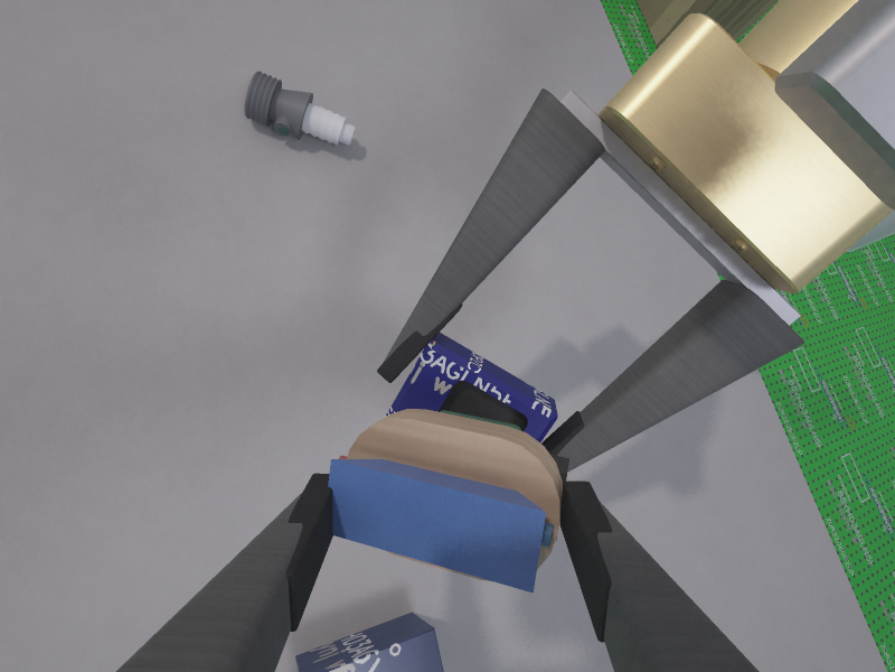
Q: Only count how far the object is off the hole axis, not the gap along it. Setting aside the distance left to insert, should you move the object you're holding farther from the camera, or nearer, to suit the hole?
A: Nearer
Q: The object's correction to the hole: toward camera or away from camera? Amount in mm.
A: Toward camera, 0.9 mm.
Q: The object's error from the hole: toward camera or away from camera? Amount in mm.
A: Away from camera, 0.9 mm.
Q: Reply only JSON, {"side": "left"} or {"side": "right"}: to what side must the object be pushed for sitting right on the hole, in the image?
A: {"side": "left"}
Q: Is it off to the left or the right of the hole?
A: right
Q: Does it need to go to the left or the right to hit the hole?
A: left
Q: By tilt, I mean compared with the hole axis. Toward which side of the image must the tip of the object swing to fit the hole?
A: Left
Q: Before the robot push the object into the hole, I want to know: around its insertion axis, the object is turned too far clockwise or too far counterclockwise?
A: Too far counterclockwise
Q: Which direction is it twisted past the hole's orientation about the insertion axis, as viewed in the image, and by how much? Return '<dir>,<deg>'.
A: counterclockwise,24
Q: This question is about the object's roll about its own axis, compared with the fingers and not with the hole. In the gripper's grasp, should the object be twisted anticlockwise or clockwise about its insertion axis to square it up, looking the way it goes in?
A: Anticlockwise
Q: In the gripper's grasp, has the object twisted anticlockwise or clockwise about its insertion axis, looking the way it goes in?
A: Clockwise
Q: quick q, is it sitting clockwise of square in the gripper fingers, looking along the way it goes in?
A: yes
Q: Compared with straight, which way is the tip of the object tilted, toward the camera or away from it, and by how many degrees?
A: Away from the camera, 8°
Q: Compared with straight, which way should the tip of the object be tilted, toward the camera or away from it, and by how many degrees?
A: Toward the camera, 8°
